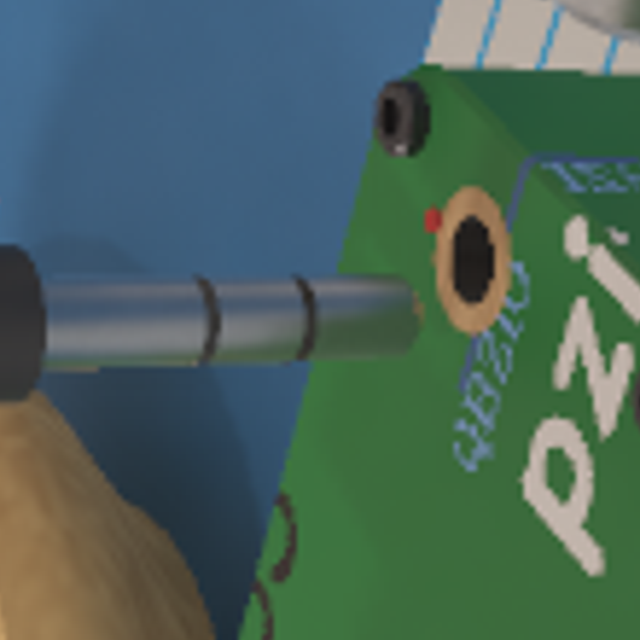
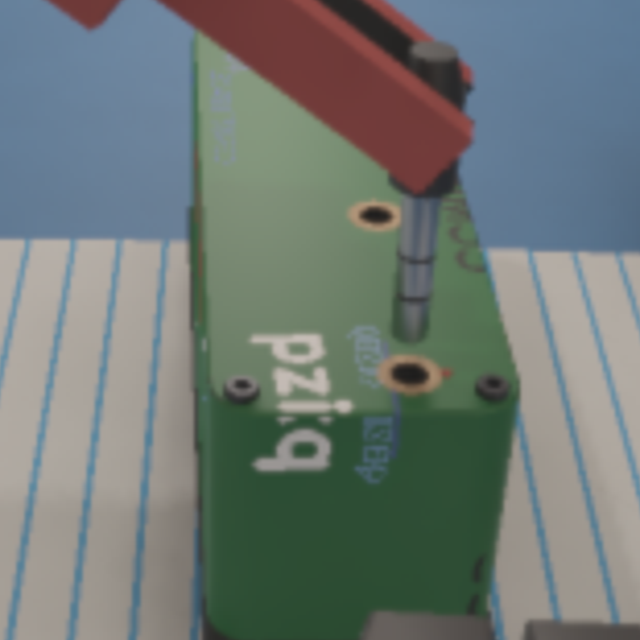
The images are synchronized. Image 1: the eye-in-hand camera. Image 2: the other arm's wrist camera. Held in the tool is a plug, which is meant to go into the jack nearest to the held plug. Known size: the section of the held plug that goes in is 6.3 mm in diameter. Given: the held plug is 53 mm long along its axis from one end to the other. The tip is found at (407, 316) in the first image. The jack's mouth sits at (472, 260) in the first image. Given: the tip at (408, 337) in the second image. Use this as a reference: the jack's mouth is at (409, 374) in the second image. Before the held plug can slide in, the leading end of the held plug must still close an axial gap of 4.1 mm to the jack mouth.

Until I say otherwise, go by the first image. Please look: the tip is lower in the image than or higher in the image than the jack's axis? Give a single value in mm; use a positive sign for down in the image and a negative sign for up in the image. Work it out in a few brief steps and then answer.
Tip at (407, 316), jack at (472, 260)
Gap along the axis ≈ 4.1 mm
Pushed straight in, it lands at (456, 315)
Its miss has a component of 54.2 px down in the image
Scale that way ≈ 13.19 px/mm
Offset = 54.2 / 13.19 = 4.1 mm
=> 4.1
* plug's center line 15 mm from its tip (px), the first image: (219, 320)
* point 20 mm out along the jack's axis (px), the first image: (222, 262)
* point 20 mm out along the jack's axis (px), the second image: (419, 273)
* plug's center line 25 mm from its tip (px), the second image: (420, 209)
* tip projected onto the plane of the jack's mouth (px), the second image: (406, 357)

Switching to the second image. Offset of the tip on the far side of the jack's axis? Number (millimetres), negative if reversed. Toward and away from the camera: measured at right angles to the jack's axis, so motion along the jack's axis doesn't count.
4.8
